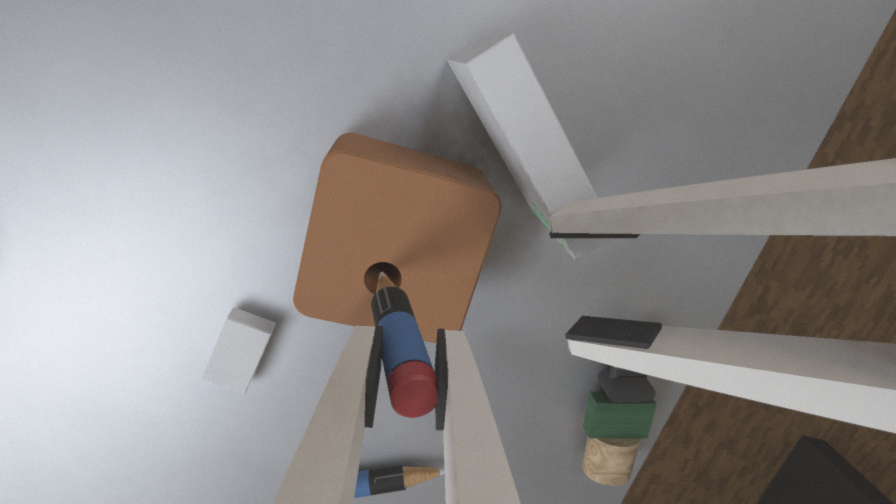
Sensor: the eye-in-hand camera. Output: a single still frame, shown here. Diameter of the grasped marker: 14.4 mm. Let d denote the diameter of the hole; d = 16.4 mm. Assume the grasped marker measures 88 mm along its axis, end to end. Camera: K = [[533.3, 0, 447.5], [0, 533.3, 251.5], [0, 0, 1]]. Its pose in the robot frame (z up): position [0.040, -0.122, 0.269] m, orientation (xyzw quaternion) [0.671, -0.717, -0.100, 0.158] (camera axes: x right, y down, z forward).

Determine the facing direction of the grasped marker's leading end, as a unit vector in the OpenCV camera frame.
[-0.22, -0.36, 0.91]
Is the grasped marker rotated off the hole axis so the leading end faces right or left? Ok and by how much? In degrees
left, 8 degrees
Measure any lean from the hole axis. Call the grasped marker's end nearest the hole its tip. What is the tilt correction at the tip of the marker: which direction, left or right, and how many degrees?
Right, 8°
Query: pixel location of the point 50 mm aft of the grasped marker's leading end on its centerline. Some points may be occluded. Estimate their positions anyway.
(397, 330)
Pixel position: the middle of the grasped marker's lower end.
(381, 273)
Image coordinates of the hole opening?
(382, 279)
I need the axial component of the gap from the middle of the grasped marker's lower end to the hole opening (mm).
1.5 mm
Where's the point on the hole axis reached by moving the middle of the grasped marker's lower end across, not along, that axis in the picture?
(382, 280)
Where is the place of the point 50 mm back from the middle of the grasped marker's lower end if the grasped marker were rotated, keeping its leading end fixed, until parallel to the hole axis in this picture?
(378, 331)
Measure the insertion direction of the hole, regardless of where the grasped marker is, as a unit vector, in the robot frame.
[0.00, 0.00, -1.00]
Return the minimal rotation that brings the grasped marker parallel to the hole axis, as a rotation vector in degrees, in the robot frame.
[-7, 1, 0]
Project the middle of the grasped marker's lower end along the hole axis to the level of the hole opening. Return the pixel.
(381, 272)
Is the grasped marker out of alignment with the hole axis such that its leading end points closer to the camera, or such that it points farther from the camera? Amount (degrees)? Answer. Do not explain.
0 degrees
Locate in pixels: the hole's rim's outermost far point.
(381, 296)
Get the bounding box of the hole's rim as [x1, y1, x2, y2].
[363, 261, 401, 296]
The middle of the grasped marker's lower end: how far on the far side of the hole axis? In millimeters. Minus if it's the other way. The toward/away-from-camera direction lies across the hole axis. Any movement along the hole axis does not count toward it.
-3.4
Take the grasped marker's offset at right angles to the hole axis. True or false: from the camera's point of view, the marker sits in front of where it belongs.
True
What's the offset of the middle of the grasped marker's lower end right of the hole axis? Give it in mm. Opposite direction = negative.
-0.6
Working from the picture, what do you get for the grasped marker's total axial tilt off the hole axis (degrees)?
8 degrees
